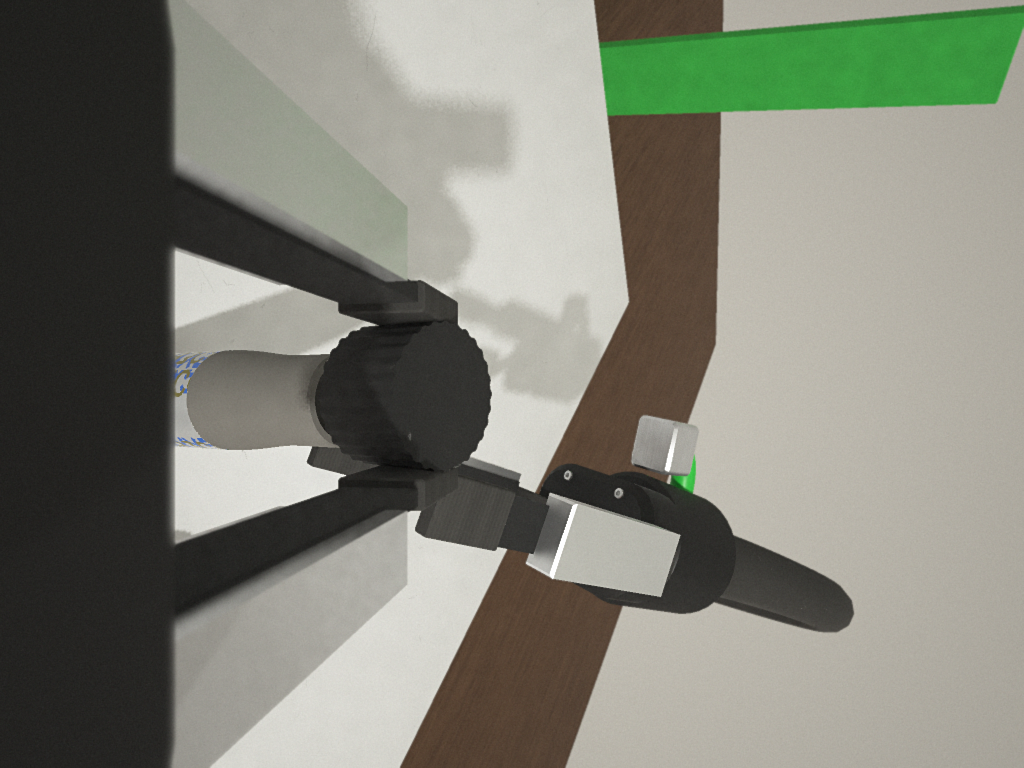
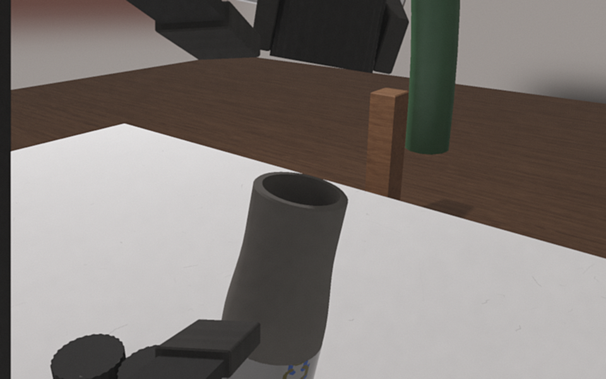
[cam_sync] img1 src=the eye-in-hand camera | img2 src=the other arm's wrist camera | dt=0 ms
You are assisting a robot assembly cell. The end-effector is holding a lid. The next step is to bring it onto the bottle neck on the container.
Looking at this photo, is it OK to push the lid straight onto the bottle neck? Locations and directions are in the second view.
Not yet. Swing the lid's rear end 6.7° closer to the camera, pivoting on its leading end. Shift the lid 2.0 mm right and 27.9 mm closer to the camera. Then slide it straight on.
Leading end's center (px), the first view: (375, 394)
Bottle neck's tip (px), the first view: (344, 400)
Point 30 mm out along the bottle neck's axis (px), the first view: (414, 400)
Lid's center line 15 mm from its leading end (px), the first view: (415, 395)
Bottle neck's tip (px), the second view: (301, 189)
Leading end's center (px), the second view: (321, 64)
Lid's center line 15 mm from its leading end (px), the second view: (328, 21)
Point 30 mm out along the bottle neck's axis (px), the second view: (319, 102)
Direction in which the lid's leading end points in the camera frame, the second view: [-0.16, 0.96, 0.24]
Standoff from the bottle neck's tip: 38.0 mm
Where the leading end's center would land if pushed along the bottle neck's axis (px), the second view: (301, 162)
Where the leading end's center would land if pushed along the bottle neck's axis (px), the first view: (278, 394)
